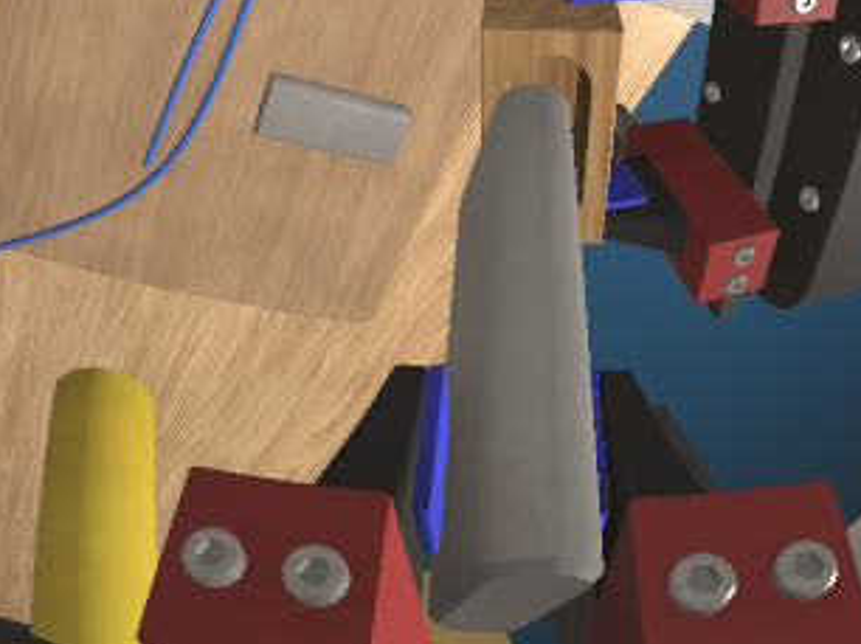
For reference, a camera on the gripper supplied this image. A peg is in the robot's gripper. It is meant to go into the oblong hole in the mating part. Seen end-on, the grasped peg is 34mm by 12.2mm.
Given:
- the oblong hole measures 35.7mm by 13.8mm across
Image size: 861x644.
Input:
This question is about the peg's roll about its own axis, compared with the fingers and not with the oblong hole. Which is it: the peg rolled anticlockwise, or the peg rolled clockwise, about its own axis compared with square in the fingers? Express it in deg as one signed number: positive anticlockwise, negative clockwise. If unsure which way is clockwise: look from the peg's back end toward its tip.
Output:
-16.2
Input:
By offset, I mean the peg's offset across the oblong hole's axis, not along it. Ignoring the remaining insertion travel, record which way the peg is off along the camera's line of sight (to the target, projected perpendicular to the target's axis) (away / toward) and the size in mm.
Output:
Away, 1.1 mm
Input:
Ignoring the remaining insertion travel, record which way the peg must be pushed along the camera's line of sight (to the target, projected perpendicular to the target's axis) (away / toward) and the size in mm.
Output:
Toward, 1.1 mm
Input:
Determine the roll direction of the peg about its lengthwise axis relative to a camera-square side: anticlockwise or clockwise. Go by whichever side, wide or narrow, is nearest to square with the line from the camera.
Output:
Clockwise
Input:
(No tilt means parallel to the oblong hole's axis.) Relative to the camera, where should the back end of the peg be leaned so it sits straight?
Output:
Toward the camera
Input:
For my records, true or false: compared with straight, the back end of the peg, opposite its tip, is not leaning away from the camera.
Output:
False
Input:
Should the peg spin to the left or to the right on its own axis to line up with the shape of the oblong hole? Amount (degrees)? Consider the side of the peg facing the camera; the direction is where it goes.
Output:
Left, 16.2°
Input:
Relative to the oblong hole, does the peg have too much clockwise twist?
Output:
Yes.
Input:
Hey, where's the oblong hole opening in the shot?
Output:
[547, 147]
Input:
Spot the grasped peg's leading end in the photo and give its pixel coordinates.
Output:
[511, 158]
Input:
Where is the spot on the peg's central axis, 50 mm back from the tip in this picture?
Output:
[507, 427]
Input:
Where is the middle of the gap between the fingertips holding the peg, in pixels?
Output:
[512, 395]
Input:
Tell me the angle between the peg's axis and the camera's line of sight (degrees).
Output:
41.5°
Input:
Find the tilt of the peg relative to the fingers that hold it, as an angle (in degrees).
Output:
6.1°
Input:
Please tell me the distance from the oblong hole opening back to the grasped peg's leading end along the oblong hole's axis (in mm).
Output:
1.8 mm
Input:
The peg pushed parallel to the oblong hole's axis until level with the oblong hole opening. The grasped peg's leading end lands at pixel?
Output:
[512, 152]
